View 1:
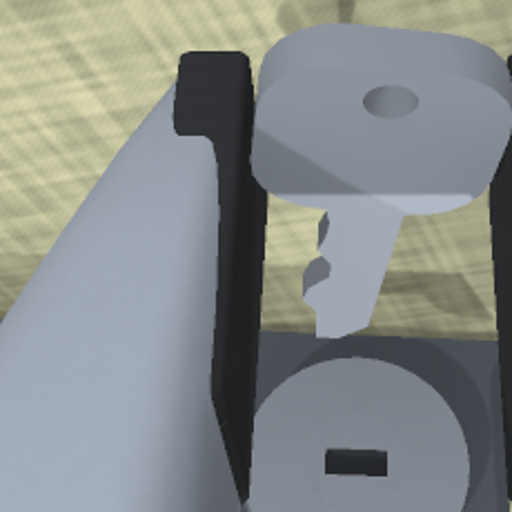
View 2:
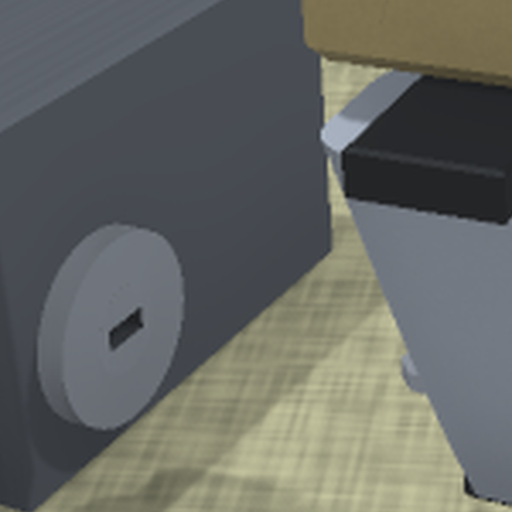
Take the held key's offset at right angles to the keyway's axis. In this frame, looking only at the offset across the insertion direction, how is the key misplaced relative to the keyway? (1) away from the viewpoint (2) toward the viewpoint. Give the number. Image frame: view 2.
1
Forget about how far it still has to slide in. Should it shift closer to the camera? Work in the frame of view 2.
Yes
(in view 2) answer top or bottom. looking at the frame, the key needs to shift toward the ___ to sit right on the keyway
bottom
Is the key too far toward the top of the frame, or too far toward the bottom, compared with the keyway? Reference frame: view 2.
Too far toward the top
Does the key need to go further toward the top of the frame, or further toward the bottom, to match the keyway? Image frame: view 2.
Further toward the bottom
